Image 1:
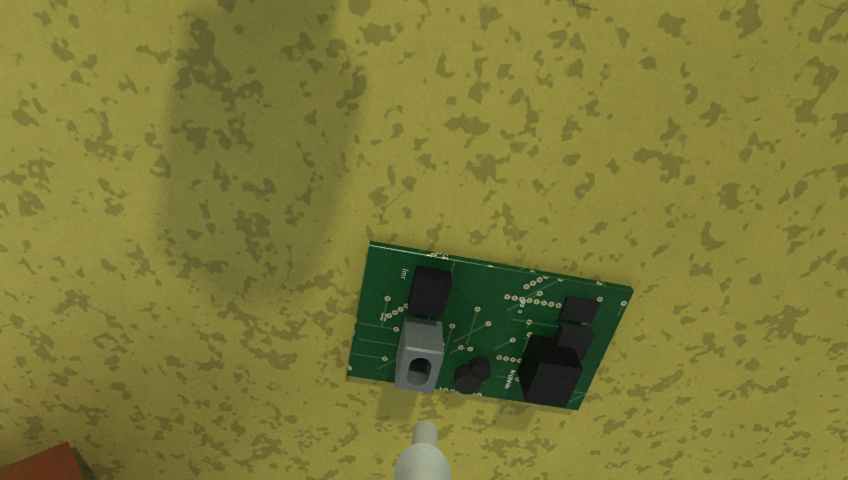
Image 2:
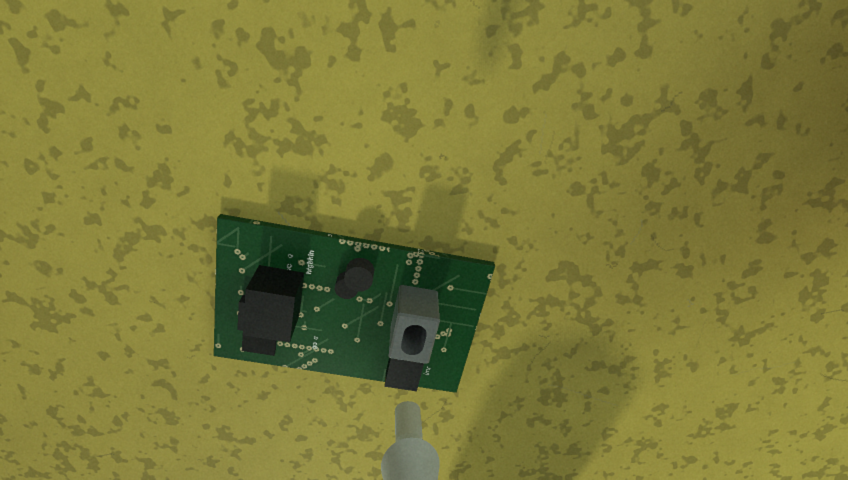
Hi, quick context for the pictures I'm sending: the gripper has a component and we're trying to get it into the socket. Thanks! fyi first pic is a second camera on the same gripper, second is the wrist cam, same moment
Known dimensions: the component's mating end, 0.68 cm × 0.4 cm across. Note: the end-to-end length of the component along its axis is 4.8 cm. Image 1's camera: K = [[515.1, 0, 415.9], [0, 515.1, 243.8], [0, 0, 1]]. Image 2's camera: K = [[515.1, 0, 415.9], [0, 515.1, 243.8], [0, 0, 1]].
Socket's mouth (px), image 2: [413, 340]
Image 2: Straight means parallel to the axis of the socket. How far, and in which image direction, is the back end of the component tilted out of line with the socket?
4° to the right
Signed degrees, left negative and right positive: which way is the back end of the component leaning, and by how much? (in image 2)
+4°
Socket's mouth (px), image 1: [419, 371]
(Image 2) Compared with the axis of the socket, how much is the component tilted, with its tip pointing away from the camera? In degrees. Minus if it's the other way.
-7
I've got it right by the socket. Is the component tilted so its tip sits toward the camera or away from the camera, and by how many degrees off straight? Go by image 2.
Tip toward the camera, 7°
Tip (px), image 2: [407, 414]
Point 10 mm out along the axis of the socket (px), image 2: [413, 376]
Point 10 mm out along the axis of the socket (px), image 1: [419, 410]
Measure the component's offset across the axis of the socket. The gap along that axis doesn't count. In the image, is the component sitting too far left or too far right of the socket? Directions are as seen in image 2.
Left
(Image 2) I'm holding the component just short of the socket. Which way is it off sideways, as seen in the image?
Left.
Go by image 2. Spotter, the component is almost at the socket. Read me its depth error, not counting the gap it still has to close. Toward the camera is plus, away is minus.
-1.6 mm
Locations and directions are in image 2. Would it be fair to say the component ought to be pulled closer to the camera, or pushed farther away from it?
pulled
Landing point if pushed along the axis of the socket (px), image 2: [408, 346]
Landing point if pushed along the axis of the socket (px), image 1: [423, 365]
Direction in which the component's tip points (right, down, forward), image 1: [0.06, -0.35, 0.93]
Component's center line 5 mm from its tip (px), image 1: [423, 459]
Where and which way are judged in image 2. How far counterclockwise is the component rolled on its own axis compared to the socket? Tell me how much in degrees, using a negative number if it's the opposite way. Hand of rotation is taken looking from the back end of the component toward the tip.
11
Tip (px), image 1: [425, 436]
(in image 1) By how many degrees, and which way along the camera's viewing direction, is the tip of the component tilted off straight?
7° away from the camera
